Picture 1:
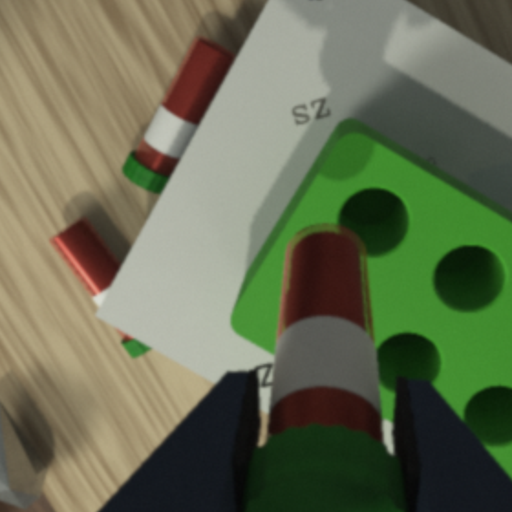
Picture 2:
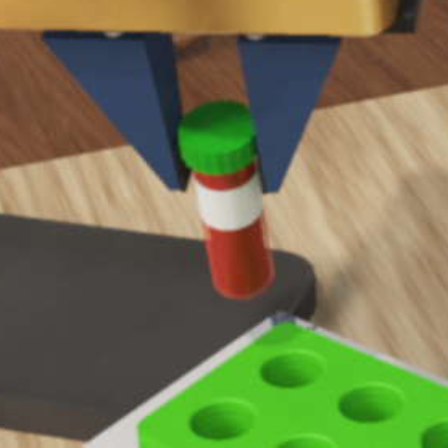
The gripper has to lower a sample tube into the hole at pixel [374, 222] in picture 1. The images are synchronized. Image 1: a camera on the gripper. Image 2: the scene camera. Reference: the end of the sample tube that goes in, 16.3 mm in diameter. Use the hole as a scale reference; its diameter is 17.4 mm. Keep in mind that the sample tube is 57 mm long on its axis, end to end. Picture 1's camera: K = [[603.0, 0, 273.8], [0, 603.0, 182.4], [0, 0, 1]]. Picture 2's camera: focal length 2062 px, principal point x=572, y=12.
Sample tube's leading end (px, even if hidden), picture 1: x=325, y=254
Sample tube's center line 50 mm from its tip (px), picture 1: x=324, y=478
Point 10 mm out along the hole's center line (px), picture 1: x=377, y=234
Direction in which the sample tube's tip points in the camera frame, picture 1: [0.08, -0.48, 0.87]
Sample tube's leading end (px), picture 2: x=244, y=279
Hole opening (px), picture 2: x=292, y=368
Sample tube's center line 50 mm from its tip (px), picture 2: x=221, y=147
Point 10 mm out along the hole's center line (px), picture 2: x=290, y=338
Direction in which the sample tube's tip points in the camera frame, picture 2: [0.01, 0.76, 0.65]
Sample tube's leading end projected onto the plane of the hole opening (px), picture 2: x=250, y=364
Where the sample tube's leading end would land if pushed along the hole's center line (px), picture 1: x=325, y=216
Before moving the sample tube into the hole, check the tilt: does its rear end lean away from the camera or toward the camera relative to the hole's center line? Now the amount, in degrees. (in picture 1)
Away, 15°
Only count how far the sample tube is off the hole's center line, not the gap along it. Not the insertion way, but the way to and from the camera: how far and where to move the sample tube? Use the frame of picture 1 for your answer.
3.0 mm farther from the camera
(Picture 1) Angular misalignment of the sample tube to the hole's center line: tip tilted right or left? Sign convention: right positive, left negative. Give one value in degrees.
2
